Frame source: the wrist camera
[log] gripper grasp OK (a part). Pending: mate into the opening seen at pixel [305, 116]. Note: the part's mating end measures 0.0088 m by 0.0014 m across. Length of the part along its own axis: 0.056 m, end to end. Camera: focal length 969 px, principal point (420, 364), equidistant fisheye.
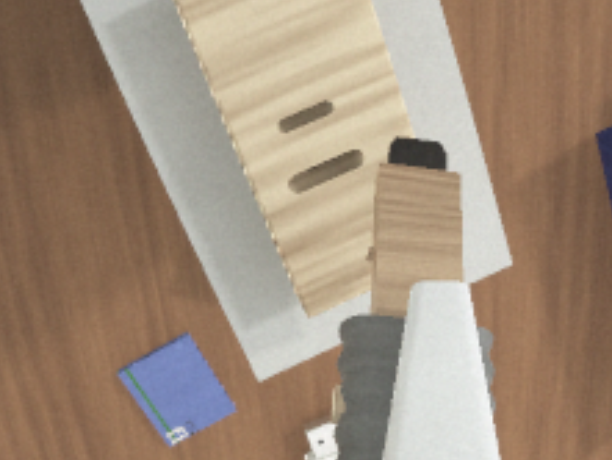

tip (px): (417, 141)
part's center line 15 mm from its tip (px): (417, 221)
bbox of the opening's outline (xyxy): [277, 100, 333, 132]
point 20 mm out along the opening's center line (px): (339, 156)
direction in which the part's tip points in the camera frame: [0.00, -0.88, 0.47]
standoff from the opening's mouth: 22 mm
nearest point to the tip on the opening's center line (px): (342, 159)
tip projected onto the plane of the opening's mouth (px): (373, 100)

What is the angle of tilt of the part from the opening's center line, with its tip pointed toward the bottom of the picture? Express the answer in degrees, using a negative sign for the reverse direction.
-29

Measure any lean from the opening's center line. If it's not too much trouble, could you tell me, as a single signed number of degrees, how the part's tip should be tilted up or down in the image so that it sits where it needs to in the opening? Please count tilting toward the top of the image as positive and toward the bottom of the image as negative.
-29°

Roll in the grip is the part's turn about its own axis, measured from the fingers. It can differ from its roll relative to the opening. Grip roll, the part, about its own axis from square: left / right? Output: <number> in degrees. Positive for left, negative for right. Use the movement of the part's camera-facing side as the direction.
-11

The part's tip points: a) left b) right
b

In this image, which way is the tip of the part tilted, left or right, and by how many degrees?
Right, 18 degrees

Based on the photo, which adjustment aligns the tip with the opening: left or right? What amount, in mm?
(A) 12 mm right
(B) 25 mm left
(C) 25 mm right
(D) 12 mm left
D

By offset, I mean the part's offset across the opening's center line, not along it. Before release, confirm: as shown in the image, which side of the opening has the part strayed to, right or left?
Right

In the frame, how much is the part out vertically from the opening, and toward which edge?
1 mm, toward the top edge

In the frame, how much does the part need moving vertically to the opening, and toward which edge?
1 mm, toward the bottom edge

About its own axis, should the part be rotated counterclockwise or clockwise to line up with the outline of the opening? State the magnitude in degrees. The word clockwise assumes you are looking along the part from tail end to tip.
23 degrees counterclockwise

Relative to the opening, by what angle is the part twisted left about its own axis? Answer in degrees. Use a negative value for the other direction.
-23

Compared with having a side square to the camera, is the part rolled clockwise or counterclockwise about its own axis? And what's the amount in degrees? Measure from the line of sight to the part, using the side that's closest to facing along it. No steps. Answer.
11 degrees clockwise
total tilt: 35 degrees
